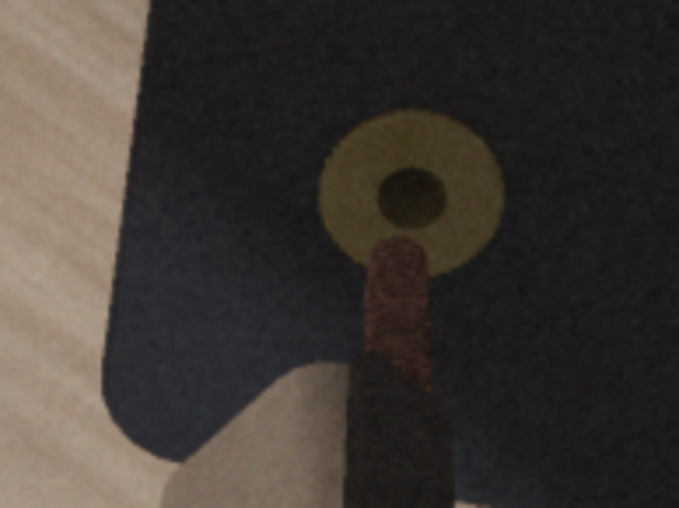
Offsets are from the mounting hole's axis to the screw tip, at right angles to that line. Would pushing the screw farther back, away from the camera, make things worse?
Yes
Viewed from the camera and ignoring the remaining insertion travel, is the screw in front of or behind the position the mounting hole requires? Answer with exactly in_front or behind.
behind
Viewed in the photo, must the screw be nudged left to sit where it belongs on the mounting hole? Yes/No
No
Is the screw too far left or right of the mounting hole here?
left
